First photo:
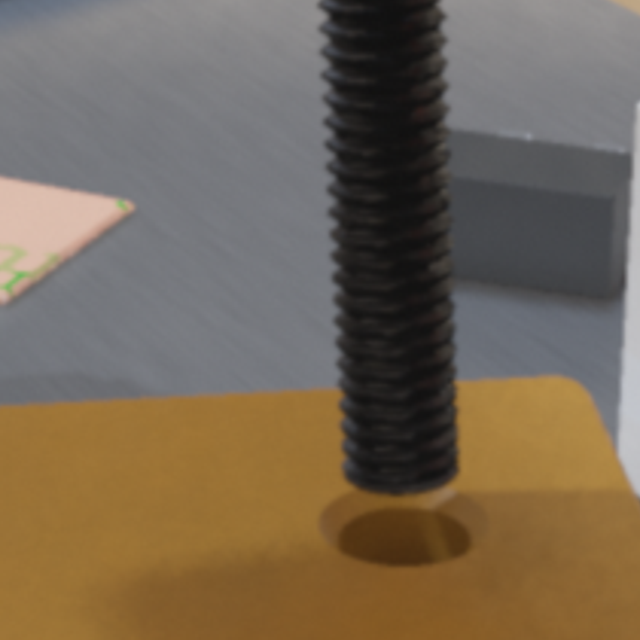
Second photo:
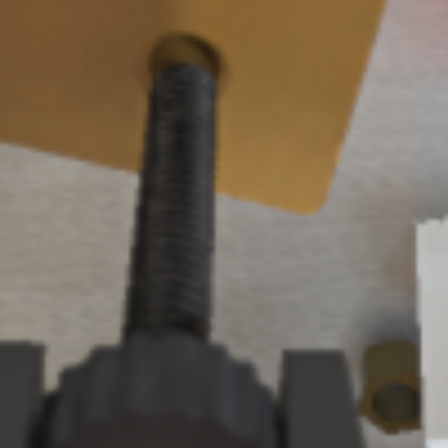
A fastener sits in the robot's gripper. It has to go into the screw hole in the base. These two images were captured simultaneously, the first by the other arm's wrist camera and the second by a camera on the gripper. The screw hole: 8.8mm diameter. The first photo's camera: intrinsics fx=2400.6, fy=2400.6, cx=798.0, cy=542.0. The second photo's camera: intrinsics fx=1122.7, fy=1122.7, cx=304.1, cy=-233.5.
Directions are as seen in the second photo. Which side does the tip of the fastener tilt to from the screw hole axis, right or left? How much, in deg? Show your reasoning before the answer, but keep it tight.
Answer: Tip at [183, 90]
30 mm back along its center line: [169, 292]
If it were straight, that would be at [130, 290]
The difference has a component of 38.3 px right
At about 11.05 px/mm, that's 38.3 / 11.05 = 3.5 mm
Its tail end leans asin(3.5 / 30) = 7° that way, so its tip points left
Final answer: 7° left
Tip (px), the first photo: [401, 474]
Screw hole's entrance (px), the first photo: [404, 523]
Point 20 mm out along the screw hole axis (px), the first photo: [405, 247]
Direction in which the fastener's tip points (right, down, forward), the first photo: [-0.03, 0.91, 0.41]
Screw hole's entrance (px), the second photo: [182, 72]
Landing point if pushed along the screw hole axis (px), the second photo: [188, 73]
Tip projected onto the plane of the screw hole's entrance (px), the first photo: [401, 518]
